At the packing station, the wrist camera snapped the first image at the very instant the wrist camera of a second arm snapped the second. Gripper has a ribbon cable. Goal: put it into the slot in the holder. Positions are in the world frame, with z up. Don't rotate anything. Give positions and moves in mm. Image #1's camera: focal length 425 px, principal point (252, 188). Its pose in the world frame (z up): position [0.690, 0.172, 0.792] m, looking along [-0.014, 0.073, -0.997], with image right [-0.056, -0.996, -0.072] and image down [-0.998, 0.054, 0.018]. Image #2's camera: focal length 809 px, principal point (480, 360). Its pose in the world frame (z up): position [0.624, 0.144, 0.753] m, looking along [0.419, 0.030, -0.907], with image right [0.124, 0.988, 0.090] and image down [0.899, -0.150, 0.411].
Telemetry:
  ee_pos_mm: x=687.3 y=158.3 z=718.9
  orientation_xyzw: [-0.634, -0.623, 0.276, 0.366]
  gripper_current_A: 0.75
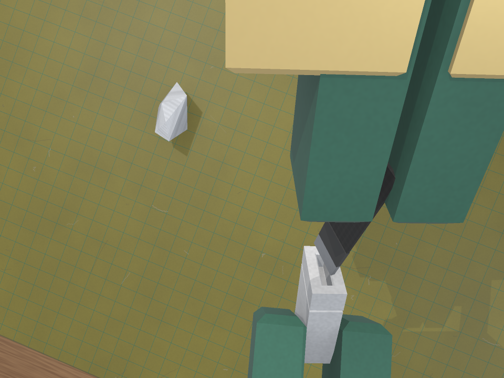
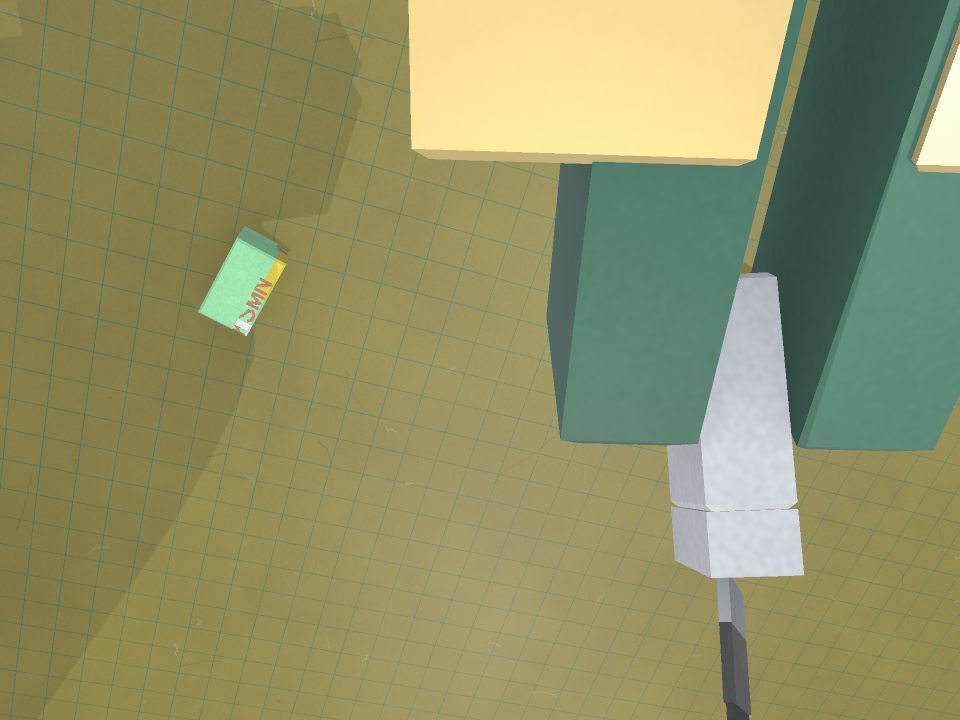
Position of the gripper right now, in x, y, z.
x=687.3 y=158.3 z=718.9
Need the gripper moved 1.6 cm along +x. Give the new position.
x=703.3 y=158.3 z=718.9
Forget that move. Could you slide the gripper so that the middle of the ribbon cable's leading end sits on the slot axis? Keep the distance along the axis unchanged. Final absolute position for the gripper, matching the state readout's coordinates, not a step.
x=686.5 y=158.2 z=720.1
